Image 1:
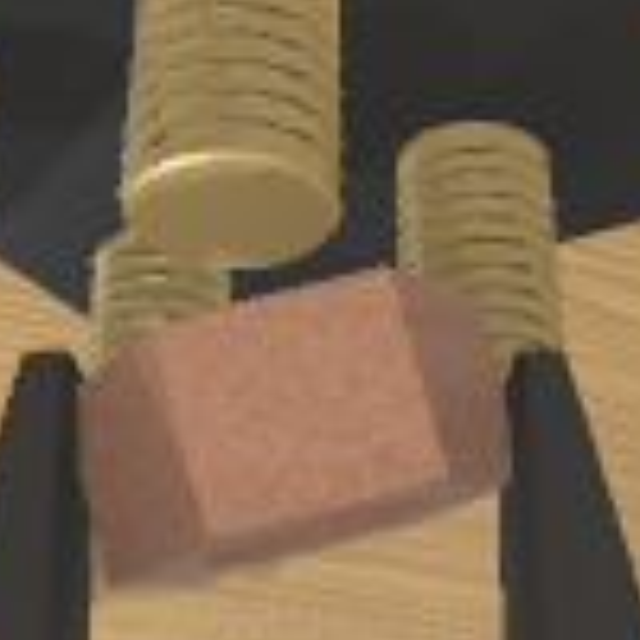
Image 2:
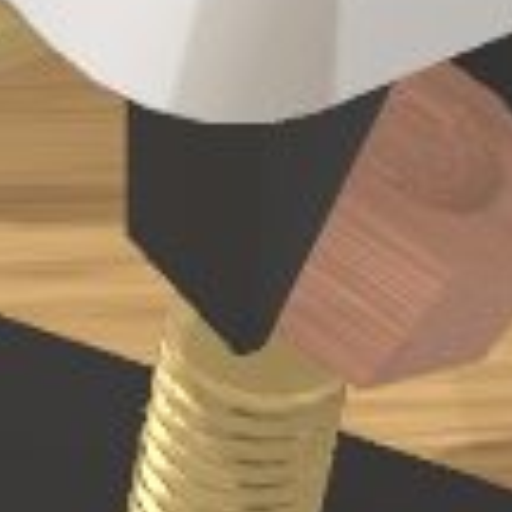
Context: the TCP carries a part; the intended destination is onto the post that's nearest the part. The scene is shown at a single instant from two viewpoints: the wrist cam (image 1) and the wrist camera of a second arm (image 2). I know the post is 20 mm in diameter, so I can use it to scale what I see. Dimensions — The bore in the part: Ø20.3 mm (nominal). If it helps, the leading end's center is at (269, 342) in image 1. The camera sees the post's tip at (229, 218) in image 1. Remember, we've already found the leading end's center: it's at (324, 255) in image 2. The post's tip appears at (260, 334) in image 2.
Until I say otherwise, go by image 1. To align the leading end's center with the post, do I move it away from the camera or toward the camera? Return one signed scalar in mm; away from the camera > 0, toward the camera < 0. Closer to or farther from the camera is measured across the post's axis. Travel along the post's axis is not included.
-2.7
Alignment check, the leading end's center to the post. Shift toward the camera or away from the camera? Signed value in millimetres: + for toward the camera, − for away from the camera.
2.7
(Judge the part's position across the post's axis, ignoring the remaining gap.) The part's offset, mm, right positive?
3.8 mm
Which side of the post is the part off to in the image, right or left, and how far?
Right, 3.8 mm
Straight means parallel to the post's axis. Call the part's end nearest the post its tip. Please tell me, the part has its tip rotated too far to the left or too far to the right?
Too far to the left.
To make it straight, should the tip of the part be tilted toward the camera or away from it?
The tip should be tilted 13° away from the camera.
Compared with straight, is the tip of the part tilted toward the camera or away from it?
The tip is tilted 13° toward the camera.
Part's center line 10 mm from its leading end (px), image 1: (299, 453)
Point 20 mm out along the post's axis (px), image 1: (222, 426)
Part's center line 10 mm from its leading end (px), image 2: (376, 186)
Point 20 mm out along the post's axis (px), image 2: (292, 178)
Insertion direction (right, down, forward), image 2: [-0.12, 0.80, 0.59]
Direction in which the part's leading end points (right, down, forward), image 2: [-0.47, 0.70, 0.54]
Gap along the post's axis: 10.8 mm
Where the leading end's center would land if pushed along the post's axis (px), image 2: (306, 338)
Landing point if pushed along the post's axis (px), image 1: (271, 235)
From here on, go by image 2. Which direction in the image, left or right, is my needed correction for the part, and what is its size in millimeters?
Left, 4.6 mm
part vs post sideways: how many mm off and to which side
4.6 mm, right
